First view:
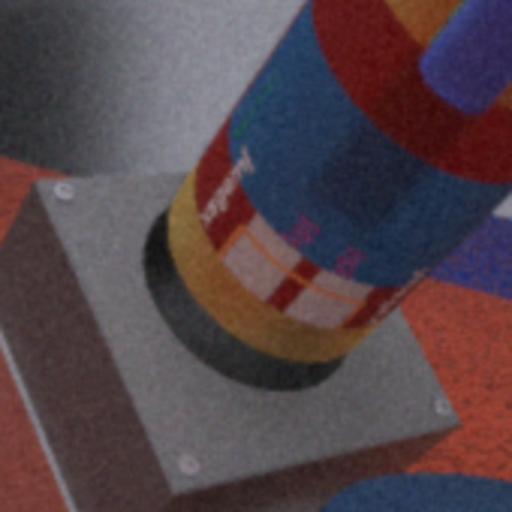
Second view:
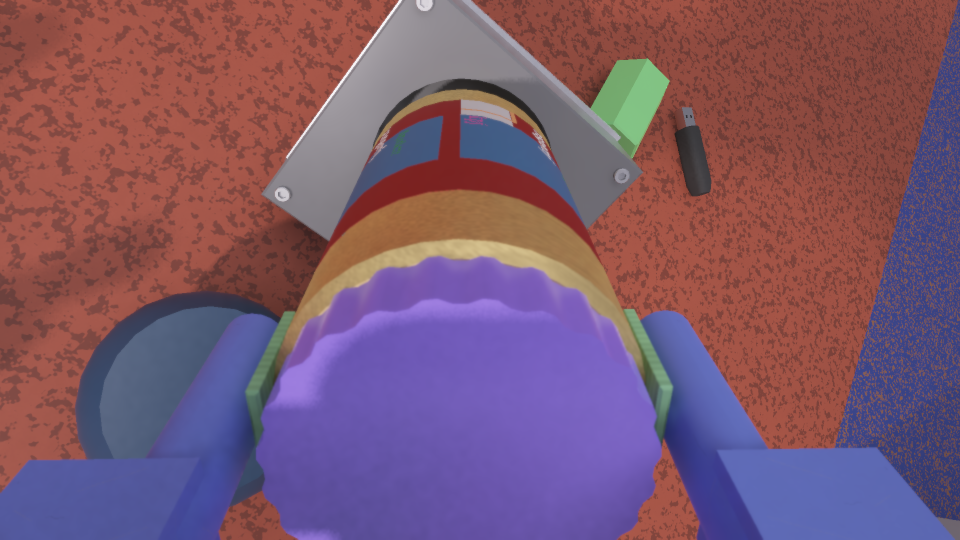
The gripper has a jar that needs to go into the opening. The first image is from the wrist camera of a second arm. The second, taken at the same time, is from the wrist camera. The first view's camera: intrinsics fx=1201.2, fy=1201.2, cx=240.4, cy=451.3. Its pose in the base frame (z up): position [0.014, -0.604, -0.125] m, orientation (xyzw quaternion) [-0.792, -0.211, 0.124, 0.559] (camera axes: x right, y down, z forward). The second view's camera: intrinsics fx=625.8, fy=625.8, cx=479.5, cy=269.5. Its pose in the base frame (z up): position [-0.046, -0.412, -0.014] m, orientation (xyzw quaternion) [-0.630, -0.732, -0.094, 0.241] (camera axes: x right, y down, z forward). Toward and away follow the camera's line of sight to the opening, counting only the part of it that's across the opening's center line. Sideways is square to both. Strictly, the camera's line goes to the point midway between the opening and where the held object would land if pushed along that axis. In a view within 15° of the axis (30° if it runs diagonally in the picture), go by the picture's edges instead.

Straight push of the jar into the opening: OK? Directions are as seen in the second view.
Yes. It's lined up and straight, so slide it straight in.
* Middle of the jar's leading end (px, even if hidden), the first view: [272, 265]
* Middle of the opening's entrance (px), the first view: [251, 290]
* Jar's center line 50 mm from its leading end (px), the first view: [380, 134]
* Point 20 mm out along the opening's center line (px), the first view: [289, 244]
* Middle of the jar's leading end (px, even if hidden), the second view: [462, 183]
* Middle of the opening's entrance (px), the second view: [462, 172]
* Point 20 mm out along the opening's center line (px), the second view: [462, 193]
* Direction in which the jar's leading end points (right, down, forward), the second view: [-0.02, -0.45, 0.89]
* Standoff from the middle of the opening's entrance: 11.2 mm
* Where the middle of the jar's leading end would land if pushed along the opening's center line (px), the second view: [462, 172]
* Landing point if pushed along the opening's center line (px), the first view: [251, 290]
